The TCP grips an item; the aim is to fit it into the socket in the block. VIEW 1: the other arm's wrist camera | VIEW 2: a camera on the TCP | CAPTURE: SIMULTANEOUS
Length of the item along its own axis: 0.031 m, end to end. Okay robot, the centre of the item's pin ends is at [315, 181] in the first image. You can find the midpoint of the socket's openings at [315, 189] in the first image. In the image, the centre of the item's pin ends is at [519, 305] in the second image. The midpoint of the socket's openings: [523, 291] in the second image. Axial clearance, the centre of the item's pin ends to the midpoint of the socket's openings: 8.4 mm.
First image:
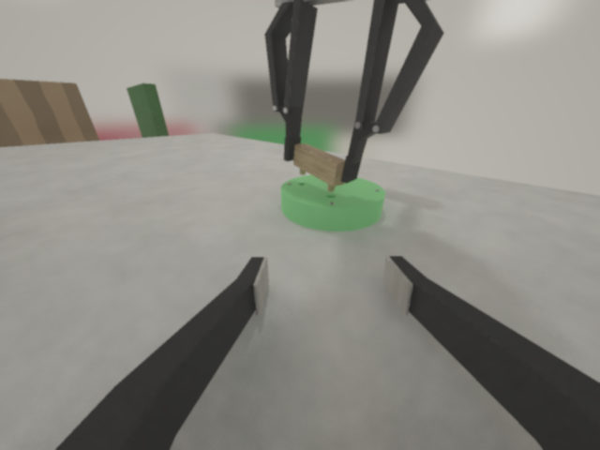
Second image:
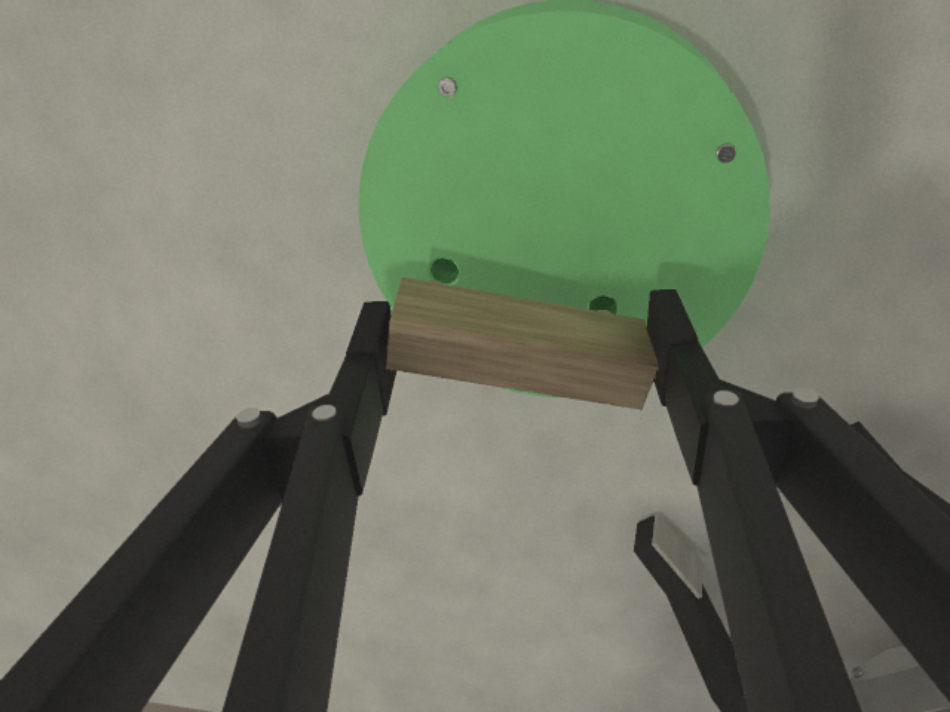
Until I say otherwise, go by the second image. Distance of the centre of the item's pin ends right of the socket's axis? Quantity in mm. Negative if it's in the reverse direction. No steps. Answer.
-0.4
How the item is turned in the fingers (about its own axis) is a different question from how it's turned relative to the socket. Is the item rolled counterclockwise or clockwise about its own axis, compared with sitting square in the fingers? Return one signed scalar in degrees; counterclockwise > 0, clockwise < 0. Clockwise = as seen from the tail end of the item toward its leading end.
-14
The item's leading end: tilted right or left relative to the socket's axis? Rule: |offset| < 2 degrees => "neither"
left
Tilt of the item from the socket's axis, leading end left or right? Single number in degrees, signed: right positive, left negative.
-7
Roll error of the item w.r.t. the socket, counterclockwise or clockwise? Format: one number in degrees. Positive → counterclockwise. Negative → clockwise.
0
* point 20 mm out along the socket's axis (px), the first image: [316, 170]
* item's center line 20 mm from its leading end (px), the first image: [318, 162]
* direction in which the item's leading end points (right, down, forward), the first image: [-0.10, 0.84, 0.54]
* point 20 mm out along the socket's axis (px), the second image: [516, 326]
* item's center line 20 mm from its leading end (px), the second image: [520, 343]
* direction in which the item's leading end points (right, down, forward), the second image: [0.01, -0.56, 0.83]
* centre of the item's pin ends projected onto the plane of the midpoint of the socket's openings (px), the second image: [522, 290]
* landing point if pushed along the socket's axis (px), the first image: [315, 189]
